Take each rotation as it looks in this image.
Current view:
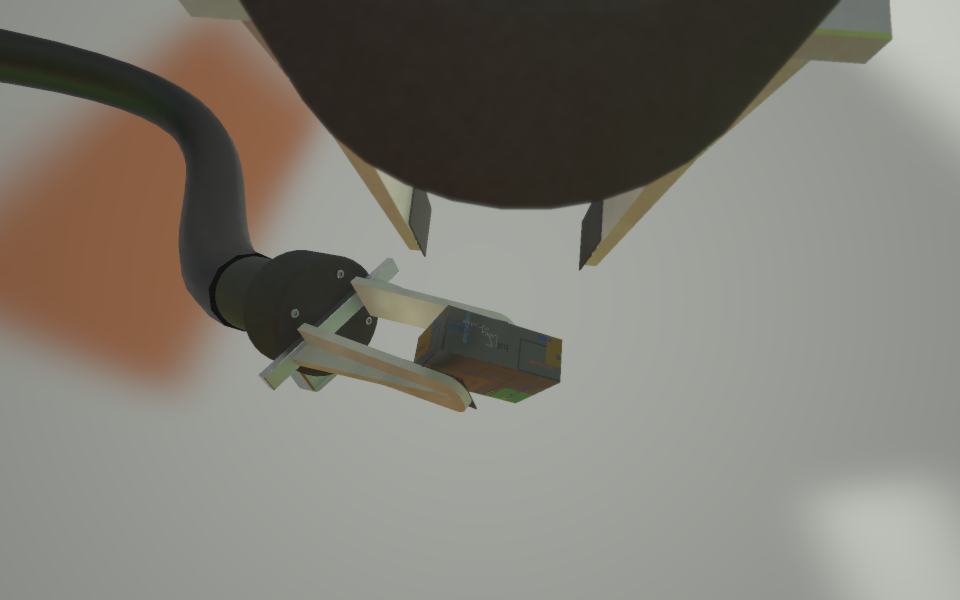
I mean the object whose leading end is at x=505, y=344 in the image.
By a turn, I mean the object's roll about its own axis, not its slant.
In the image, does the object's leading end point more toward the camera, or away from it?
toward
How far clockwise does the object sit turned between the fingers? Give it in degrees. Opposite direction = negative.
-28.8
